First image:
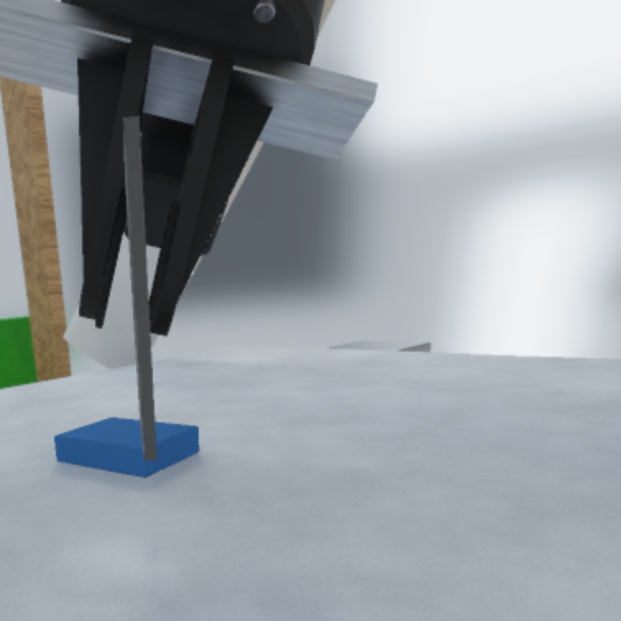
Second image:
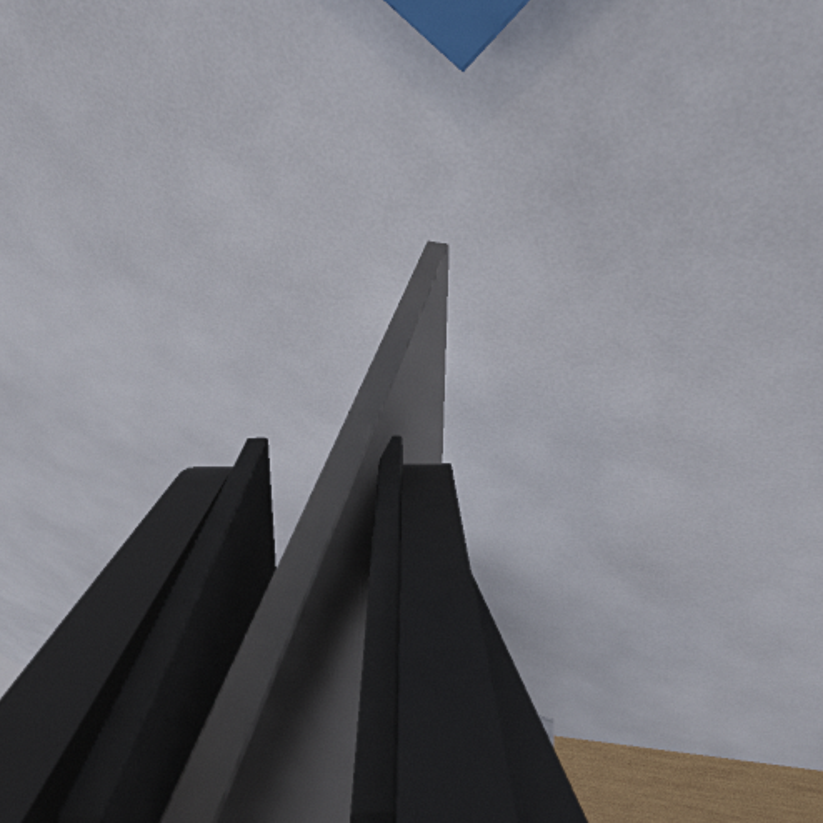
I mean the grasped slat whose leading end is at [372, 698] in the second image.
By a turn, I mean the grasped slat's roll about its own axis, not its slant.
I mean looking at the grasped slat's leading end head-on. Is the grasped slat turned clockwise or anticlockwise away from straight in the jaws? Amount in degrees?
Anticlockwise, 17.0°
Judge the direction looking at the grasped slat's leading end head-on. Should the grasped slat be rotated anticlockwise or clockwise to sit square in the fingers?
Clockwise
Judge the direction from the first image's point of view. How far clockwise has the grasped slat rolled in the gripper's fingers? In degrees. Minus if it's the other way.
-17.0
